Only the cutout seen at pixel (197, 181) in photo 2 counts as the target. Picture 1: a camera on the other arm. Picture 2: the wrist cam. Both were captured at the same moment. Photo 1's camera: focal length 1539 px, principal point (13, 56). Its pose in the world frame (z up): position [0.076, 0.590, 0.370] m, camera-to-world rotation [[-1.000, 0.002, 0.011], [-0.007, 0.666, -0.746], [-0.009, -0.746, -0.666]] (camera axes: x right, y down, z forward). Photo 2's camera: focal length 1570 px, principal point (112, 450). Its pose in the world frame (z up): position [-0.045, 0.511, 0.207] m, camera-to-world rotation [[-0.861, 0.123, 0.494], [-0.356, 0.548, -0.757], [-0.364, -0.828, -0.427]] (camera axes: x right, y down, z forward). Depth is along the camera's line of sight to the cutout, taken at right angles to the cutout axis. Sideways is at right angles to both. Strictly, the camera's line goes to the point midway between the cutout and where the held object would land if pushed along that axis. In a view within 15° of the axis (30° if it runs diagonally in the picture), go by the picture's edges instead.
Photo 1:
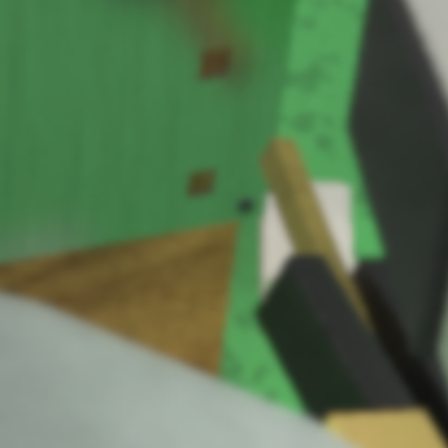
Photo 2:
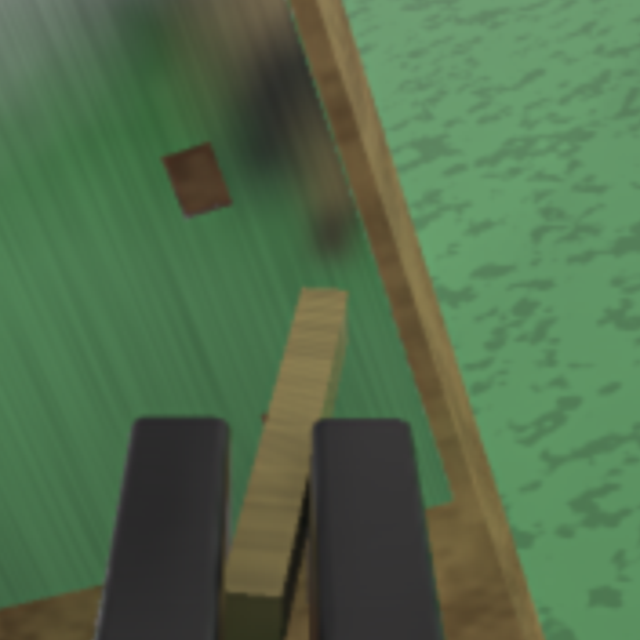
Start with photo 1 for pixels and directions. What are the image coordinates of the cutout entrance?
(213, 64)
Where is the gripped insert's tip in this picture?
(276, 150)
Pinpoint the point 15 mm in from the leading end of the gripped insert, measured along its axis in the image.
(296, 200)
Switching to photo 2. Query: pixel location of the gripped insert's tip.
(324, 318)
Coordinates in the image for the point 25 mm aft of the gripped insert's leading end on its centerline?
(298, 427)
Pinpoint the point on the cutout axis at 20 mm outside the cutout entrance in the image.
(177, 246)
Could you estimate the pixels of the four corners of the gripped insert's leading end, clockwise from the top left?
(302, 288), (348, 290), (346, 347), (301, 344)
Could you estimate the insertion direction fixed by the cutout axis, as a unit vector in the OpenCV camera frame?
[0.15, -0.51, 0.85]
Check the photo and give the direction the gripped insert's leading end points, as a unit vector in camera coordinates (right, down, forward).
[0.22, -0.53, 0.82]
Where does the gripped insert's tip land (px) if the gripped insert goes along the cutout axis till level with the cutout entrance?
(328, 273)
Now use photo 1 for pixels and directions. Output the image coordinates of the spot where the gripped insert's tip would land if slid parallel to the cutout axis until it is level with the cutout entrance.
(257, 111)
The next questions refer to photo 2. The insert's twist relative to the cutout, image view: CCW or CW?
CW
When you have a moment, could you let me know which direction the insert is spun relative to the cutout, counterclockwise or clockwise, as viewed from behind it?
Clockwise
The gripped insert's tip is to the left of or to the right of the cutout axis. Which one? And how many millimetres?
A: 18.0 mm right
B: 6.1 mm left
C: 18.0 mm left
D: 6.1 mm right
A
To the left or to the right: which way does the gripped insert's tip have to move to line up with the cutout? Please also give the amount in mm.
18.0 mm left
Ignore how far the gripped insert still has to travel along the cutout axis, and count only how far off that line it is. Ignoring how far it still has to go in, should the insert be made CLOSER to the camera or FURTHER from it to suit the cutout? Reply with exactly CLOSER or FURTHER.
CLOSER
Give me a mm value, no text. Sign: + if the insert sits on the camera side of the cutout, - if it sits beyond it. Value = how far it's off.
-9.0
